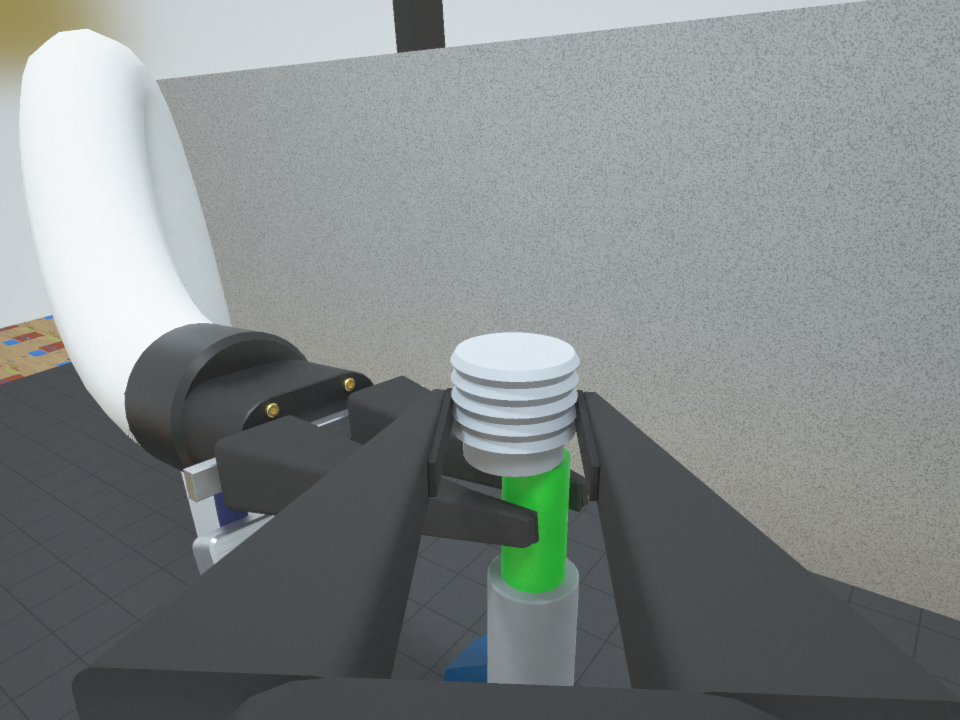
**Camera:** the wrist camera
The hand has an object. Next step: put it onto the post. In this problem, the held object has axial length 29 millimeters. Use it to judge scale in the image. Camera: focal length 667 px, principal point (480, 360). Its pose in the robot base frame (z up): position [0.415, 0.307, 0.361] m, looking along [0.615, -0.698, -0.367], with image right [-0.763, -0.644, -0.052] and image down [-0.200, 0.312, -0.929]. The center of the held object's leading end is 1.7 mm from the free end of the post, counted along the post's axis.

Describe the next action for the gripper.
Shift the object 6.1 mm right and 2.7 mm away from the camera. Then guide it straight on.
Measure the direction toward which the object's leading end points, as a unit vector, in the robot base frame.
[0.01, 0.06, -1.00]
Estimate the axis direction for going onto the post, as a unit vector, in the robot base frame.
[0.01, 0.07, -1.00]
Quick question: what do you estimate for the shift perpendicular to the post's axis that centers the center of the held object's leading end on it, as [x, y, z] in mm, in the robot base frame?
[-3.3, -5.8, -0.4]
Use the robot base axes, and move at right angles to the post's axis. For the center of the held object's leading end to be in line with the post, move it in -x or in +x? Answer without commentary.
-x
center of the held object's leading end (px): (513, 452)
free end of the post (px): (536, 454)
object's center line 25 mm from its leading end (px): (514, 364)
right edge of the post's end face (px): (570, 455)
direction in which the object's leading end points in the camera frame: [0.00, 0.94, 0.33]
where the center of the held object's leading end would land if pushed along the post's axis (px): (513, 458)
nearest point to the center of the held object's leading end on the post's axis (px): (536, 449)
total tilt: 0.6°
